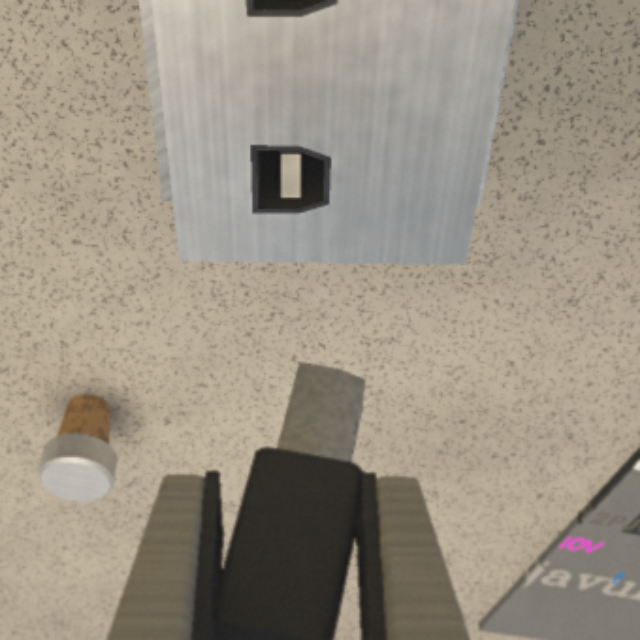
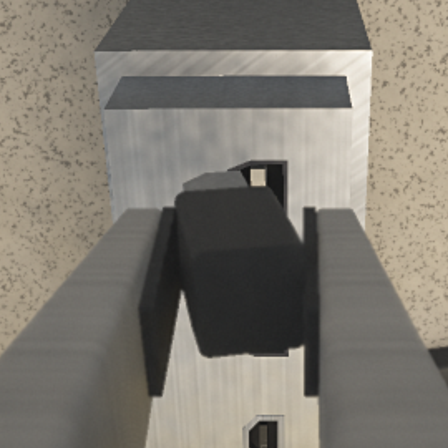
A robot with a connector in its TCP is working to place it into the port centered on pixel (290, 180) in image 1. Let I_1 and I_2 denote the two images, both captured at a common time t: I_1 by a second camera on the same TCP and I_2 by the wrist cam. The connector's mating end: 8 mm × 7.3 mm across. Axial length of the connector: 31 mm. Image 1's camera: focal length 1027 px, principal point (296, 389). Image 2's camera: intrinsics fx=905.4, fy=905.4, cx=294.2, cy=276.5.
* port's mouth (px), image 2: (258, 190)
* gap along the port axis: 24.3 mm
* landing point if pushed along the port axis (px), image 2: (223, 135)
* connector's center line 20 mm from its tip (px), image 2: (235, 260)
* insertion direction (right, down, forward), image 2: [-0.01, -0.49, 0.87]
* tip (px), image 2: (212, 202)
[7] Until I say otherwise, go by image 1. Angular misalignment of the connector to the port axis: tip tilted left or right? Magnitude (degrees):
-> 12° right
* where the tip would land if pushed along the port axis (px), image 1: (329, 238)
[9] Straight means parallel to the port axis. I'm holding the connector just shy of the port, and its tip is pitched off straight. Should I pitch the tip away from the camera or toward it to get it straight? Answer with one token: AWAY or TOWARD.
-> AWAY
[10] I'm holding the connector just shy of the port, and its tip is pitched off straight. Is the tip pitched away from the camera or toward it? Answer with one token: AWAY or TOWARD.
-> TOWARD
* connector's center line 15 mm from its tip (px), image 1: (303, 505)
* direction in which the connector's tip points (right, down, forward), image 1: [0.21, -0.81, 0.55]
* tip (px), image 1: (332, 387)
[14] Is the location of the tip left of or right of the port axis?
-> right
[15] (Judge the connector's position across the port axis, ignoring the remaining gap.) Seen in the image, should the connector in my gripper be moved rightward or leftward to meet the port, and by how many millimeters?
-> Leftward, 4.8 mm
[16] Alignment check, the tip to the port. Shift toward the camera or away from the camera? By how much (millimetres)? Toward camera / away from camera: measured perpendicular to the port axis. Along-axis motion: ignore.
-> 9.1 mm toward
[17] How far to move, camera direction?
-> 9.1 mm toward the camera.
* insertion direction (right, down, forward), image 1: [0.01, -0.77, 0.64]
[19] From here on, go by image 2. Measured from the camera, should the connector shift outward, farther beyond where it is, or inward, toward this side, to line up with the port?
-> Outward
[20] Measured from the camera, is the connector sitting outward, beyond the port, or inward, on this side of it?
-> Inward
